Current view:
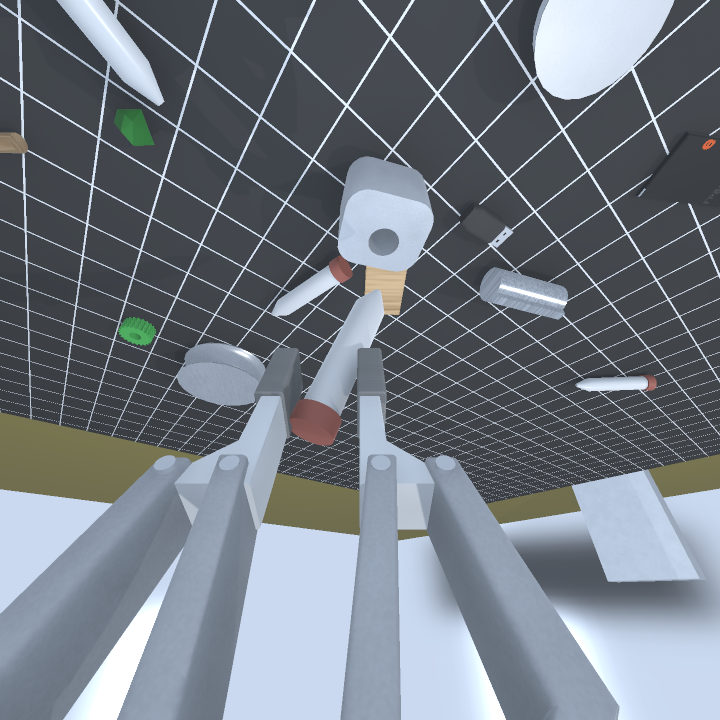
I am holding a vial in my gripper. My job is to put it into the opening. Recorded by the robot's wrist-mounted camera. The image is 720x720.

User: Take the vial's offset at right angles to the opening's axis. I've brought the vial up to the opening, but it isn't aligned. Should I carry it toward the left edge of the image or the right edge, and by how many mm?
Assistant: The right edge, 4.9 mm

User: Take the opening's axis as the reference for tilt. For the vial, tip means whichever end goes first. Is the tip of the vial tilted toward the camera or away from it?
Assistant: away

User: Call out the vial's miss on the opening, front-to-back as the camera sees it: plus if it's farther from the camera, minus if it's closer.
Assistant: -1.4 mm

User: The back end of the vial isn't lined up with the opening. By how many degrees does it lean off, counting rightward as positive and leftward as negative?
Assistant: -19°

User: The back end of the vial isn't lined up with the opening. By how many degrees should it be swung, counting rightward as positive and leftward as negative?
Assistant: +19°

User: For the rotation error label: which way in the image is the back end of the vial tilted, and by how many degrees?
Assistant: Left, 19°
